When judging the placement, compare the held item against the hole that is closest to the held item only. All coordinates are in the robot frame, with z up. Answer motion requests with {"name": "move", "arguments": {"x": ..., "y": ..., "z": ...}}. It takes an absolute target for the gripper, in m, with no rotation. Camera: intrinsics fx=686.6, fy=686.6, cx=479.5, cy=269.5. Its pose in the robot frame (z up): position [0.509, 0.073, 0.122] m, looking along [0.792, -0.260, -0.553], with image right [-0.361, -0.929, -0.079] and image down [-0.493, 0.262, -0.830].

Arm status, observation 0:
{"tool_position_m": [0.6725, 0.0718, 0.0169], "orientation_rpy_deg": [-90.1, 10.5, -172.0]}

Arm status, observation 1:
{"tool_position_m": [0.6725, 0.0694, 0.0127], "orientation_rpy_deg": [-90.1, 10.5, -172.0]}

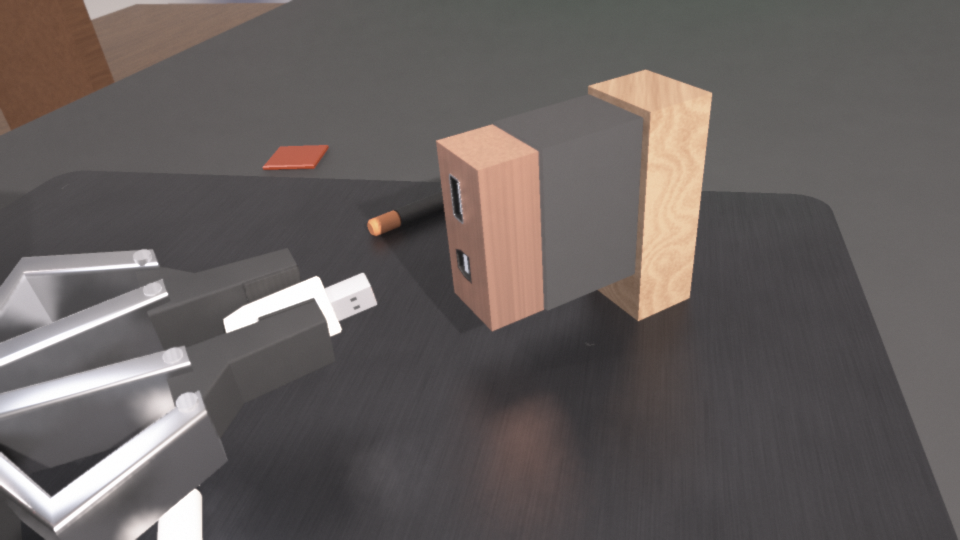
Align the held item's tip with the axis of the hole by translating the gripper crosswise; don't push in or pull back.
{"name": "move", "arguments": {"x": 0.6684, "y": 0.0688, "z": 0.0117}}
